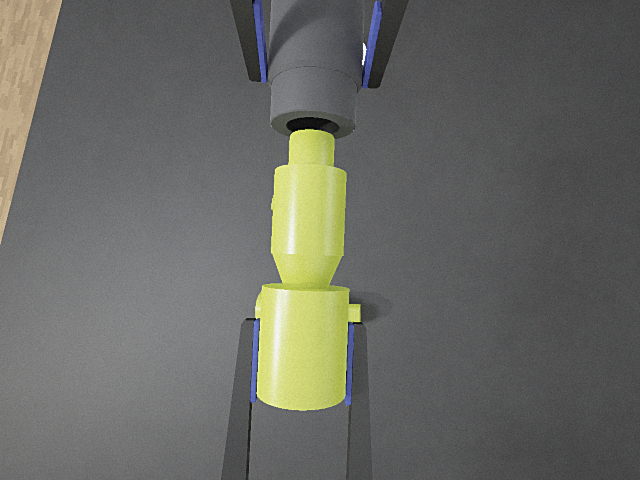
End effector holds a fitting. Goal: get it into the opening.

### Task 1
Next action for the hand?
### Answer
It's lined up and straight, so slide it straight in.
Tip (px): [312, 137]
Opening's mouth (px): [312, 127]
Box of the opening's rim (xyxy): [287, 117, 338, 135]
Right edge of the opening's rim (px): [338, 128]
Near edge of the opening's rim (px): [313, 117]
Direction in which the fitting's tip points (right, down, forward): [0.04, -1.00, 0.05]
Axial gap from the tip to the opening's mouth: 3.3 mm
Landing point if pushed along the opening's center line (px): [312, 127]
